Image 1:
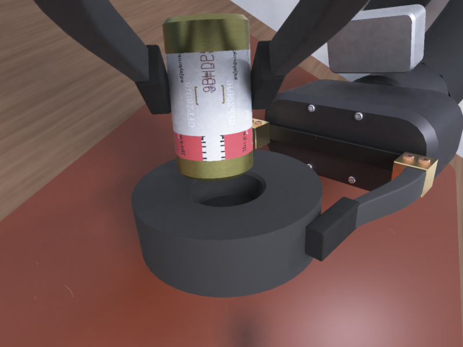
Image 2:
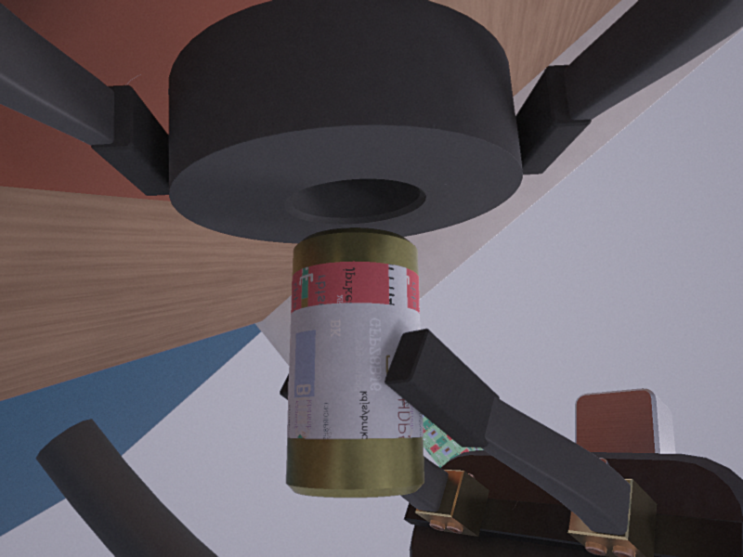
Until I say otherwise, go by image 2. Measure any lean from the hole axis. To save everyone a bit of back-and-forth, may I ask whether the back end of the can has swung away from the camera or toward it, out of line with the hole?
Toward
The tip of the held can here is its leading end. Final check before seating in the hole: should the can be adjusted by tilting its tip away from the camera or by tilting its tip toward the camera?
It should be adjusted by tilting its tip 5° toward the camera.
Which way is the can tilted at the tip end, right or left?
Right
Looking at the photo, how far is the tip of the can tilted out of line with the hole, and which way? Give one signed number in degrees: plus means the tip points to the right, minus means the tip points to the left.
4°
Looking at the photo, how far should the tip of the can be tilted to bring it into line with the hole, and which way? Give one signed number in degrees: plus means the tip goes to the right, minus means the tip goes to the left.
-4°
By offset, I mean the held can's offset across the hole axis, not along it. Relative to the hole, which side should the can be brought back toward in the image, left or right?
Right
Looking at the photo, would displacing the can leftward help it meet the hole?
No
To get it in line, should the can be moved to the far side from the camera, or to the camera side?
To the camera side, 5.0 mm.
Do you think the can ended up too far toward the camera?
No
